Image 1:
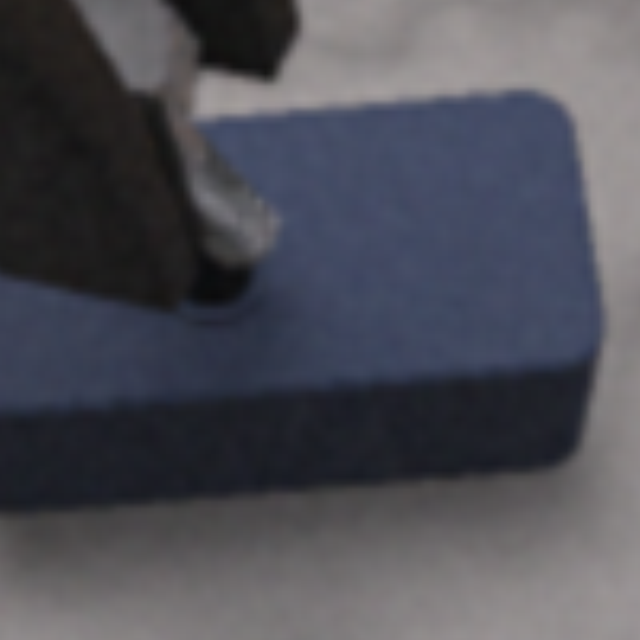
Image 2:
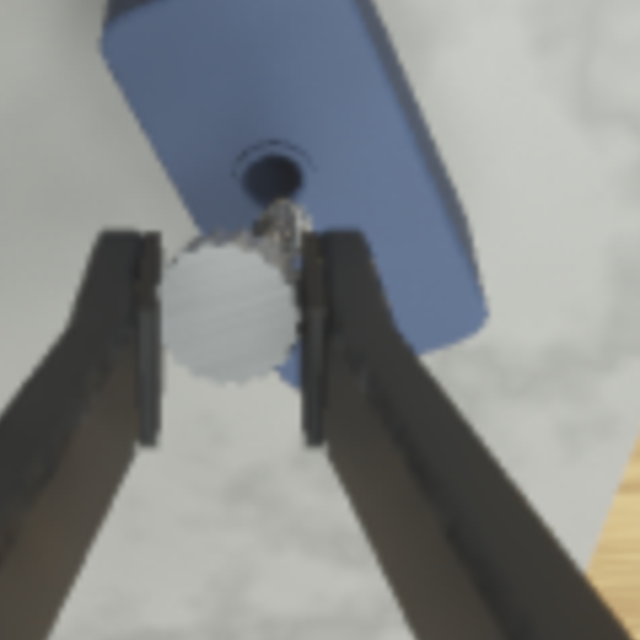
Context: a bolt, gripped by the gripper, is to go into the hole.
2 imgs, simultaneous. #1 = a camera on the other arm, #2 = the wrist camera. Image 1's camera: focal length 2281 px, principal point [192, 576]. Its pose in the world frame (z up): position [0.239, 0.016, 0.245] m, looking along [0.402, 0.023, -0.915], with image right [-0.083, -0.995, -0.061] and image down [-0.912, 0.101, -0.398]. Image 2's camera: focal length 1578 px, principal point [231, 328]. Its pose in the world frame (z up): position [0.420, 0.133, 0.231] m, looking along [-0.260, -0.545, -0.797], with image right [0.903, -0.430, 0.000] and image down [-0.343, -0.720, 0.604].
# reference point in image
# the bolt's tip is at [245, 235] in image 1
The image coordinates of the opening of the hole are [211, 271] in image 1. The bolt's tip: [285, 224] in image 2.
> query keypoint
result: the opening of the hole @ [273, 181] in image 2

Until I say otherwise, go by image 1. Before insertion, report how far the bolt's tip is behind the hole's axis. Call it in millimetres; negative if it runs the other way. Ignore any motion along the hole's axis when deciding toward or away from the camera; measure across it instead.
0.1

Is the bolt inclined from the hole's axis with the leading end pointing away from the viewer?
Yes

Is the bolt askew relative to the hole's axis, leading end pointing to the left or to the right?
Right

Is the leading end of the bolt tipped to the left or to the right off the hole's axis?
Right
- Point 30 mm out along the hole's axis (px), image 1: [195, 113]
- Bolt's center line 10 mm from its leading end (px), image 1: [208, 197]
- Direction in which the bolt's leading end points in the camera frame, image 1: [0.40, 0.27, 0.88]
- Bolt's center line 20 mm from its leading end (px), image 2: [258, 265]
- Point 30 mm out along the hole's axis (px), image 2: [278, 298]
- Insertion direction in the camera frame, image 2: [0.00, -0.60, 0.80]
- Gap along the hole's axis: 6.5 mm
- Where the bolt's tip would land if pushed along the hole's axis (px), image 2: [284, 201]
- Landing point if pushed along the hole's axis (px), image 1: [247, 267]

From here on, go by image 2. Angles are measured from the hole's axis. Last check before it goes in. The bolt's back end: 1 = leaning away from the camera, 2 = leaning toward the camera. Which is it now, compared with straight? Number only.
2
